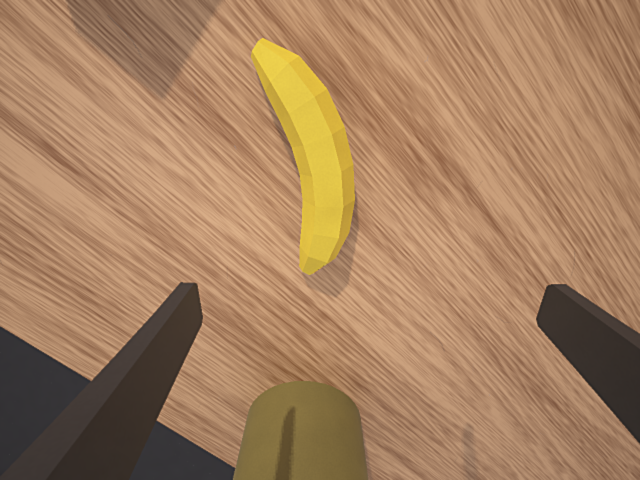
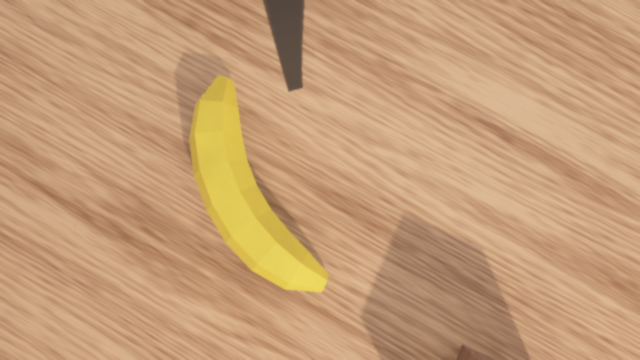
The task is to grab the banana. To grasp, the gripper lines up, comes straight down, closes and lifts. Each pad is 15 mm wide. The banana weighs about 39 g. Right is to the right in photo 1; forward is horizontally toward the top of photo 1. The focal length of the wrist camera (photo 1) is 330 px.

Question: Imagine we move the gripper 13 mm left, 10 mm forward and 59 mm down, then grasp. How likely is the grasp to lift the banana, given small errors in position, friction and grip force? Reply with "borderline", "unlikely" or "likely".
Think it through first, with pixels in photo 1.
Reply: Open fingertips: (212, 209) and (440, 210)
Their height above the table: 28 mm
Way in: clear.
Between the pads: nothing. They close 5 mm short of it.
Answer: unlikely

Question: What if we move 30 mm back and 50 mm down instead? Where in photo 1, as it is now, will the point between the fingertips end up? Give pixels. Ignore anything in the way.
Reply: (352, 295)

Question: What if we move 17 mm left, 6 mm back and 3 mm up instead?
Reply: (314, 324)

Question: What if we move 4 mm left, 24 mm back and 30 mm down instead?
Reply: (347, 308)

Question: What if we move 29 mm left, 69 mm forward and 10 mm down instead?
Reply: (267, 47)

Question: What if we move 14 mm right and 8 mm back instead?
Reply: (413, 322)

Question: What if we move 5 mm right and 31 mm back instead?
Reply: (381, 377)

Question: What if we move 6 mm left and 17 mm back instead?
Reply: (348, 345)
